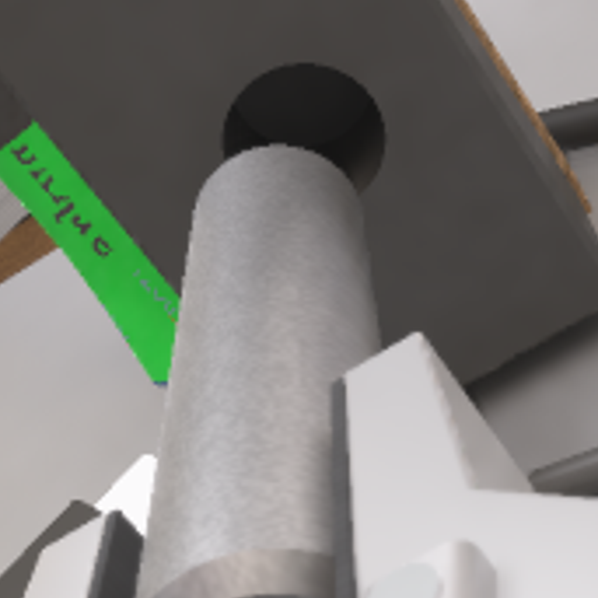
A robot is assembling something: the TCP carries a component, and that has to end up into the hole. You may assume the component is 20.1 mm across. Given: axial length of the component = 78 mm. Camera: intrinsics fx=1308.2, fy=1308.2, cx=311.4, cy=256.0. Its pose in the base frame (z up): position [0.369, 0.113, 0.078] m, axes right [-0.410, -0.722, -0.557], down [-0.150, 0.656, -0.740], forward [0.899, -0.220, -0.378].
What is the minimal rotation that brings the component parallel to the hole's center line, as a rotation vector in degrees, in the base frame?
[0, -1, -1]
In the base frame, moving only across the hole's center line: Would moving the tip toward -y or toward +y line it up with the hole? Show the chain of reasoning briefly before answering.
Move to the right ≈ 3.3 mm, along [-0.39, -0.74, -0.55]
Move further from the camera ≈ -5.3 mm, along [0.26, 0.48, -0.84]
y: 3.3 × -0.74 + -5.3 × 0.48 = -5.0 mm
So: -y
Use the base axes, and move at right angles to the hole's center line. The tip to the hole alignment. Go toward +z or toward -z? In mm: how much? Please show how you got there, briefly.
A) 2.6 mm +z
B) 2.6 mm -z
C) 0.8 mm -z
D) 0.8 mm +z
Move to the right ≈ 3.3 mm, along [-0.39, -0.74, -0.55]
Move further from the camera ≈ -5.3 mm, along [0.26, 0.48, -0.84]
z: 3.3 × -0.55 + -5.3 × -0.84 = 2.6 mm
So: A
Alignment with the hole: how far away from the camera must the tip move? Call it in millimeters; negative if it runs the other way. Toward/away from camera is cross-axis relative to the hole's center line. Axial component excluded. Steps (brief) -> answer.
Tip at [278, 218], hole at [304, 141]
Gap along the axis ≈ 11.6 mm
Pushed straight in, it lands at [278, 180]
Its miss has a component of 38.6 px further from the camera
Scale that way ≈ 7.34 px/mm
Offset = 38.6 / 7.34 = 5.3 mm
So: -5.3
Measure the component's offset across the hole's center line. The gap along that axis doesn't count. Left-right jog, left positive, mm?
-3.3 mm
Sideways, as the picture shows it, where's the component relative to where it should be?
Too far left
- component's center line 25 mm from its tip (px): [278, 316]
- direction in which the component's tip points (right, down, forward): [-0.02, -0.43, 0.90]
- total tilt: 1 degree
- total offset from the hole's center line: 6.2 mm
